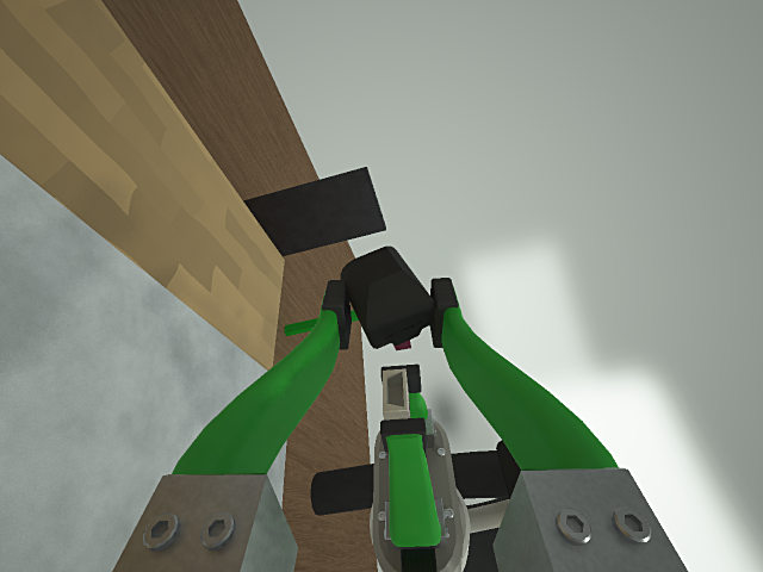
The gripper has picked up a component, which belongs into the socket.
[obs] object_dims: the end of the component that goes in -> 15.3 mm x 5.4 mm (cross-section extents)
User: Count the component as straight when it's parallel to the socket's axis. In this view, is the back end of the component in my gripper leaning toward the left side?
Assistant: Yes
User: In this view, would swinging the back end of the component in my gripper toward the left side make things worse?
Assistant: Yes
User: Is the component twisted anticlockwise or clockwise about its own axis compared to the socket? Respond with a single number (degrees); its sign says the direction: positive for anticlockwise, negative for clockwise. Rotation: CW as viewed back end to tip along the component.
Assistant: 21
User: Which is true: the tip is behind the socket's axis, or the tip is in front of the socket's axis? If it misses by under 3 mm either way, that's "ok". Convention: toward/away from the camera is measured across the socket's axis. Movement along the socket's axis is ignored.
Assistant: ok
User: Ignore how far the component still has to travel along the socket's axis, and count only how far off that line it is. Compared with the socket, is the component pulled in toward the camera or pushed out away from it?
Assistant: Pushed out
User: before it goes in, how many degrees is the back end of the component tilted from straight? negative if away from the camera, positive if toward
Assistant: +7°
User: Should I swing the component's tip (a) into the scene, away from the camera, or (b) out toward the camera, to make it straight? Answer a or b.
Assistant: b
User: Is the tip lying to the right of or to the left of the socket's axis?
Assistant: right
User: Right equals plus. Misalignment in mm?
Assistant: 3.8 mm
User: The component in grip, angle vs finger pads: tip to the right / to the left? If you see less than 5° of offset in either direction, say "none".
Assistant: right
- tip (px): (396, 336)
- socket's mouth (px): (394, 389)
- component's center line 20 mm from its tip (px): (387, 301)
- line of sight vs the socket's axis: 35°
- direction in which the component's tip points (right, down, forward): [0.17, 0.69, 0.70]
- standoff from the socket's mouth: 30.6 mm
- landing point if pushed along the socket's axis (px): (403, 385)
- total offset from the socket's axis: 3.9 mm
